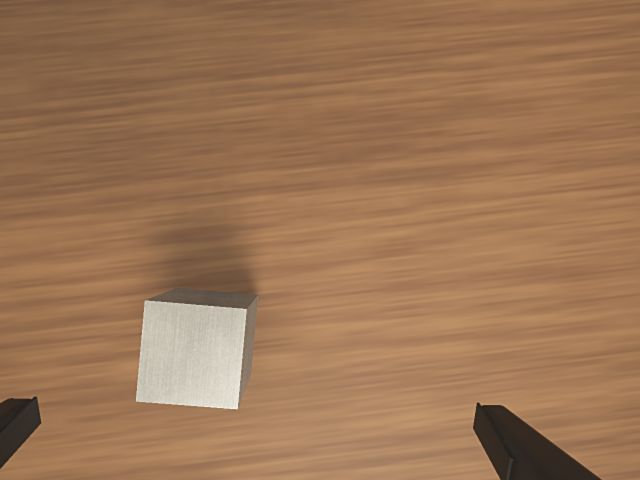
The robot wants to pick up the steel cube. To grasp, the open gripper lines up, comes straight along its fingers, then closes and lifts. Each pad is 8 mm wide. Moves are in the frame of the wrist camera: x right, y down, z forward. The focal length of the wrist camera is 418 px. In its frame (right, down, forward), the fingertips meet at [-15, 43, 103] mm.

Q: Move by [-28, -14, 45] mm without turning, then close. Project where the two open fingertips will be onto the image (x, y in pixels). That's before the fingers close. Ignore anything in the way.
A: [45, 317] and [350, 324]

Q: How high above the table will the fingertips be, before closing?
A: 23 mm

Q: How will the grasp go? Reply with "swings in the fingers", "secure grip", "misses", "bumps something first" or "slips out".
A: secure grip

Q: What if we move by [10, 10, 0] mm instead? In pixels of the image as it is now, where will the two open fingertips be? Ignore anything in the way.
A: [78, 451] and [512, 455]

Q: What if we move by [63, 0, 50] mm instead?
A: [305, 353] and [594, 359]

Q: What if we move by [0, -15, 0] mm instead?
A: [39, 349] and [474, 356]

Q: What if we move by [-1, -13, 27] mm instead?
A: [95, 332] and [440, 338]

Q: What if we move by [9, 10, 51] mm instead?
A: [158, 381] and [448, 385]
